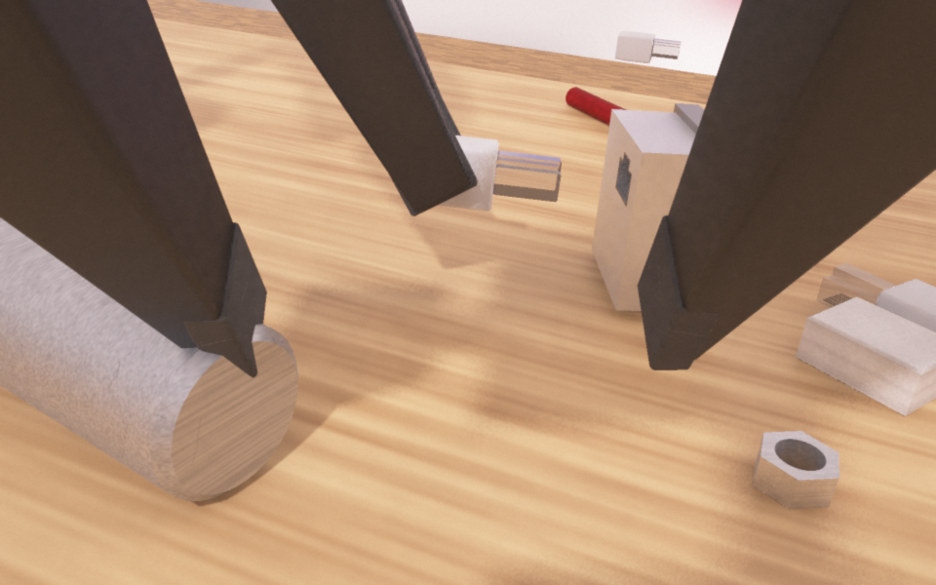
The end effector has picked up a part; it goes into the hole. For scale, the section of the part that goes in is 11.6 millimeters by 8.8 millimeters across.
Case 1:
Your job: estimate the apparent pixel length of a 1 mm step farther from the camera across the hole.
1.0
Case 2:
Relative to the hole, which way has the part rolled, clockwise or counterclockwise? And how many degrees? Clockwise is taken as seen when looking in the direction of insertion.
Counterclockwise, 7°
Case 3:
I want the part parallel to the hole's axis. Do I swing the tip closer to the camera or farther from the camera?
Farther
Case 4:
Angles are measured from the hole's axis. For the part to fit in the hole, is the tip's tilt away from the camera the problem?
No
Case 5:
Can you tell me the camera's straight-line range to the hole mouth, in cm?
19.7 cm
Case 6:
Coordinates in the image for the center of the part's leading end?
[558, 182]
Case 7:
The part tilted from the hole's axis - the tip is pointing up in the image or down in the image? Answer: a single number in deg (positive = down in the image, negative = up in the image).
4
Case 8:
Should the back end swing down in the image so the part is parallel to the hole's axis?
Yes
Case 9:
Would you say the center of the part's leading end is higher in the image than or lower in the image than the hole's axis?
Lower
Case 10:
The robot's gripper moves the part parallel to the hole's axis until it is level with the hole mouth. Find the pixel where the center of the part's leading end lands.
[622, 185]
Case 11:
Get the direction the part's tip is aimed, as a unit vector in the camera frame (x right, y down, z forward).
[0.99, 0.12, -0.01]
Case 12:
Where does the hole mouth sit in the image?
[623, 181]
